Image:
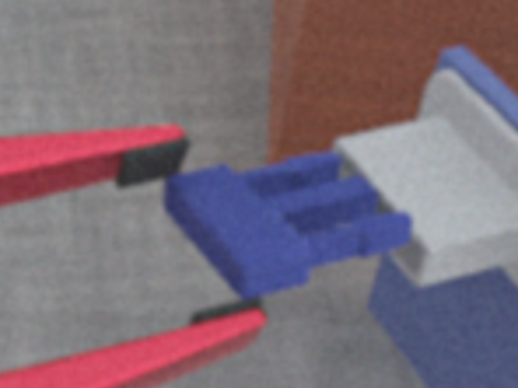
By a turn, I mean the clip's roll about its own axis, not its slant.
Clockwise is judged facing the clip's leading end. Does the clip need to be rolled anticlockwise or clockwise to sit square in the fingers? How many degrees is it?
29 degrees anticlockwise

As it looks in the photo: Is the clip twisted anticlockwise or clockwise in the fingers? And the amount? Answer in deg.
29 degrees anticlockwise

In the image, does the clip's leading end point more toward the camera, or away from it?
away
